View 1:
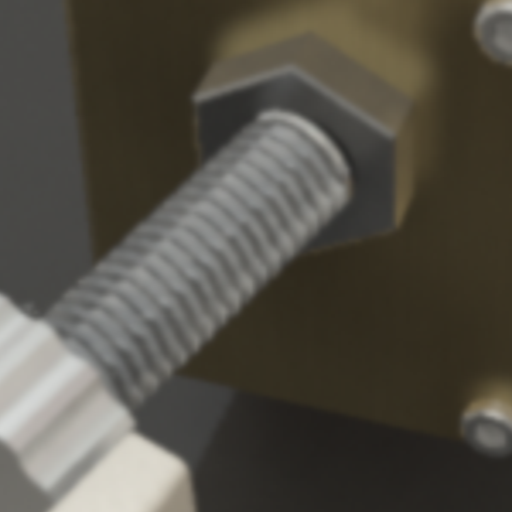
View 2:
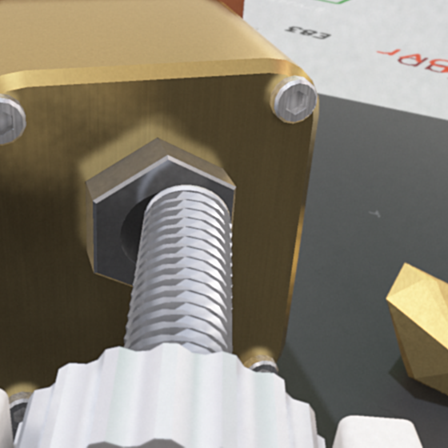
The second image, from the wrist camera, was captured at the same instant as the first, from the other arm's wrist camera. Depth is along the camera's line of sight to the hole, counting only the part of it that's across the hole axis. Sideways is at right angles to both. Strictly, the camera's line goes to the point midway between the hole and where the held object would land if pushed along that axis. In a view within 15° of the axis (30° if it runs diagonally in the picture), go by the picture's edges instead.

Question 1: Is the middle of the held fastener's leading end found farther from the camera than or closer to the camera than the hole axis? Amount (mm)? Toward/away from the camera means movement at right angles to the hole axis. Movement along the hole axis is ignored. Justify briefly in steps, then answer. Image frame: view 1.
View 1: tip at (302, 160), hole at (293, 166)
View 2: tip at (187, 219), hole at (165, 231)
Let g be the gap along the axis, d the offset away from view 1's camera, and s the offset to the right in view 1
s ≈ 0.5 mm
In view 1 it looks -0.9 mm out along the axis: 0.68 g + 0.74 d = -0.9
In view 2 it looks 3.4 mm across the axis (right is positive): -0.74 d + 0.67 s = 3.4
Solving: g = 3.2 mm, d = -4.1 mm
=> closer, 4.1 mm
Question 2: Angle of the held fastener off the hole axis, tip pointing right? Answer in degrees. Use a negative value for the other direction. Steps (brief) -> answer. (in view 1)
Tip at (302, 160)
30 mm back along its center line: (93, 359)
If it were straight, that would be at (185, 371)
The difference has a component of 88.2 px left
At about 11.71 px/mm, that's 88.2 / 11.71 = 7.5 mm
Its rear end leans asin(7.5 / 30) = 14° that way, so its tip points right
=> +14
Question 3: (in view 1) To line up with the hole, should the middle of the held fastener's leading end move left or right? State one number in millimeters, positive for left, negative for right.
+0.5
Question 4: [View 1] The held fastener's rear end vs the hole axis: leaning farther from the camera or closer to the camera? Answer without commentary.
farther
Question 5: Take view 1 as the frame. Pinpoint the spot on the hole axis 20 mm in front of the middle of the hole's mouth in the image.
(219, 298)
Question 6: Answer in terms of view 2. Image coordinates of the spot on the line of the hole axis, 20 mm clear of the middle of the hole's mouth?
(208, 318)
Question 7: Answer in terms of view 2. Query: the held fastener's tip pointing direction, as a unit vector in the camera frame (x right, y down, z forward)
[0.06, -0.58, 0.81]
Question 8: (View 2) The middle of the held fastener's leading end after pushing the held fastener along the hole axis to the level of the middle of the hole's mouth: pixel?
(180, 207)
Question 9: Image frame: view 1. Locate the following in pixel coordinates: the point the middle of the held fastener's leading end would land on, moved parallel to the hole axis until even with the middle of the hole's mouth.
(313, 140)
